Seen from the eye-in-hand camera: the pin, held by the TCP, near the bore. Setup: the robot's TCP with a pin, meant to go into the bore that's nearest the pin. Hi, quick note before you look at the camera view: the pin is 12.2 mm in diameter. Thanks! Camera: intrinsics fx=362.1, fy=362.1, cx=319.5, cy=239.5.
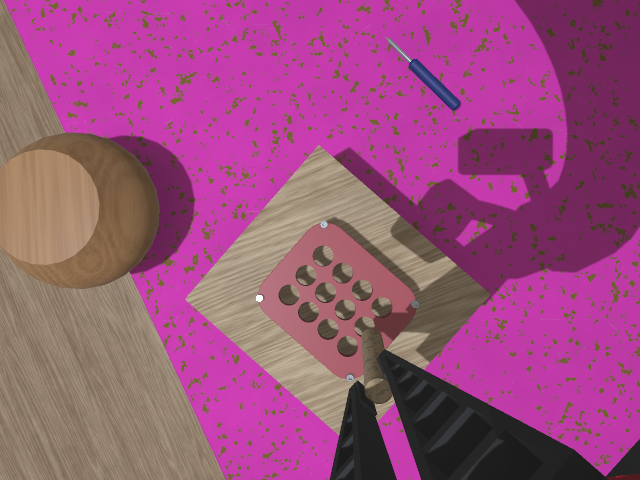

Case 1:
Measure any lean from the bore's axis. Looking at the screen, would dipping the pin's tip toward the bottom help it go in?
Yes

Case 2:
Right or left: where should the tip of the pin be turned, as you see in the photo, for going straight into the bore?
left

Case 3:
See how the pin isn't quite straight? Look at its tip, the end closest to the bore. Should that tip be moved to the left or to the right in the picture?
Left

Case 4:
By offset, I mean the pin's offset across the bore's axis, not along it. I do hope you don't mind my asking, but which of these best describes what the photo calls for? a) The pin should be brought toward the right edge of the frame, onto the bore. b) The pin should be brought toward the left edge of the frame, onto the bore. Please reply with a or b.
b

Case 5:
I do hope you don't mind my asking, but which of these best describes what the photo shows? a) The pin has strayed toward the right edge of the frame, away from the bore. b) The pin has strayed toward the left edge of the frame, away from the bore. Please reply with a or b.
a

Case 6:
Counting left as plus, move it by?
1.8 mm
